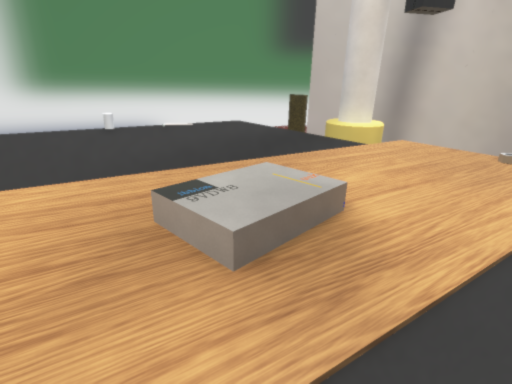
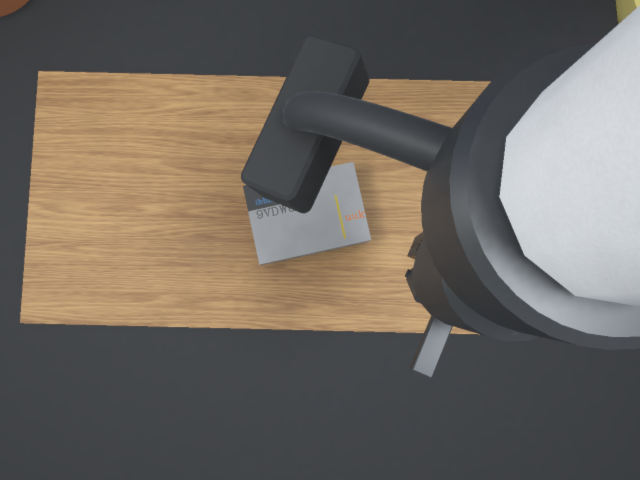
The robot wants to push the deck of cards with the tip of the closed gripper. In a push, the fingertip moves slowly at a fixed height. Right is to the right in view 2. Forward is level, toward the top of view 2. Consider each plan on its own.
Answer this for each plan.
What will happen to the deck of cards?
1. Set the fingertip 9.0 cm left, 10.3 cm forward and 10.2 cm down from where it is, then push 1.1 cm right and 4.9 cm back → It slides along with almost no turn.
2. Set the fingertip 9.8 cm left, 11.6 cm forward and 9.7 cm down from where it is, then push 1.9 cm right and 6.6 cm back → It slides along with almost no turn.
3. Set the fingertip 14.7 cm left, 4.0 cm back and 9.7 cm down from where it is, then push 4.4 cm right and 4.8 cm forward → It slides along with almost no turn.
